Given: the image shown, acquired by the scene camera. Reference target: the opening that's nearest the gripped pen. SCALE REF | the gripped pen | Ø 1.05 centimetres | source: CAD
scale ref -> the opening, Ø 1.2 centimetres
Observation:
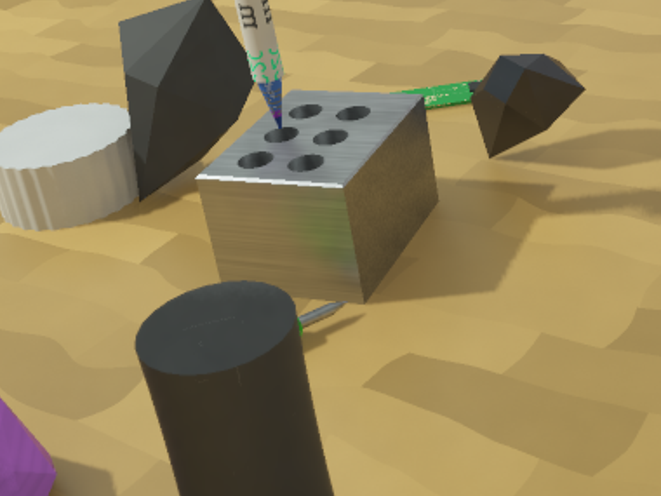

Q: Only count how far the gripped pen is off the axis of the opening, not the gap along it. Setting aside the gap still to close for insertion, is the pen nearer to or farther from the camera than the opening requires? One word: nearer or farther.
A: farther
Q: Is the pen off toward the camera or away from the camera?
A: away from the camera
